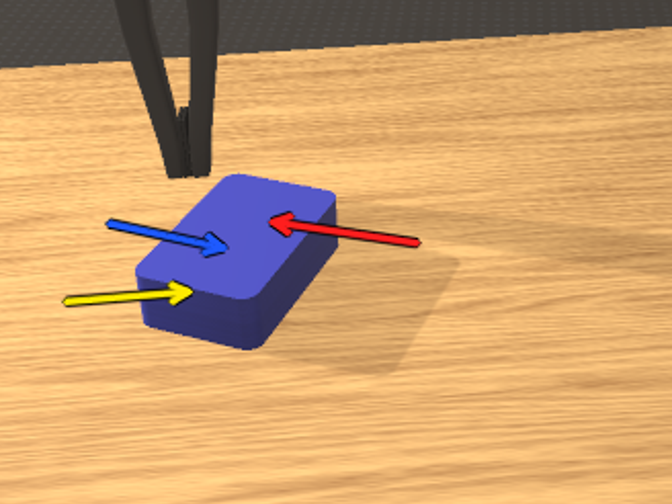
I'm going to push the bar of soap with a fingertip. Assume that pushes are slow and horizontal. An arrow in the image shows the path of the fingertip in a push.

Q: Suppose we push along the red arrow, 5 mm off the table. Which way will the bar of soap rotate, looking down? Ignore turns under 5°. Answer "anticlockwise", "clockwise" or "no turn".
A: anticlockwise
